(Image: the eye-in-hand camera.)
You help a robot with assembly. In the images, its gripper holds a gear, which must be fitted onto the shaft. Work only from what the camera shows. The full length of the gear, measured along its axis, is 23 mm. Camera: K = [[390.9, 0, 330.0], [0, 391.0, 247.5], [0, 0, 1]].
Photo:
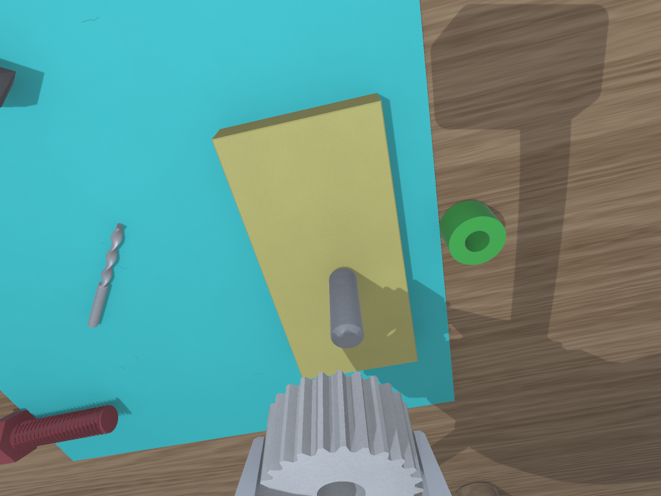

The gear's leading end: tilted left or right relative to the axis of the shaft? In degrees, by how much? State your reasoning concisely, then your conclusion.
Leading end at (338, 417)
20 mm back along its center line: (340, 482)
If it were straight, that would be at (340, 482)
The difference has a component of 0.0 px right
At about 3.58 px/mm, that's 0.0 / 3.58 = 0.0 mm
Its tail end leans asin(0.0 / 20) = 0° that way
=> 0°

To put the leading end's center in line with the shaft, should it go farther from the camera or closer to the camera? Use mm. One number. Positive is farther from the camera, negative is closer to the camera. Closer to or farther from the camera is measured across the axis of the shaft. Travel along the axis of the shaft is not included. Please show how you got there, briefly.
Leading end at (338, 417), shaft at (347, 340)
Gap along the axis ≈ 24.7 mm
Pushed straight on, it lands at (335, 359)
Its miss has a component of 17.9 px farther from the camera
Scale that way ≈ 1.92 px/mm
Offset = 17.9 / 1.92 = 9.3 mm
=> -9.3

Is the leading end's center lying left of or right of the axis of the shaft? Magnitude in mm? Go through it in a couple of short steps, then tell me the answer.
Leading end at (338, 417), shaft at (347, 340)
Gap along the axis ≈ 24.7 mm
Pushed straight on, it lands at (335, 359)
Its miss has a component of 13.2 px left
Scale that way ≈ 2.7 px/mm
Offset = 13.2 / 2.7 = 4.9 mm
=> 4.9 mm left

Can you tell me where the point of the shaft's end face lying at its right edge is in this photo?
(359, 339)

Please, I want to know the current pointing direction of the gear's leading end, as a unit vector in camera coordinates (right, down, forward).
[-0.02, -0.53, 0.85]

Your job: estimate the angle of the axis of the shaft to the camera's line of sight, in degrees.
45

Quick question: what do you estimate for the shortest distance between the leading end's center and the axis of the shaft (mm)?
10.5
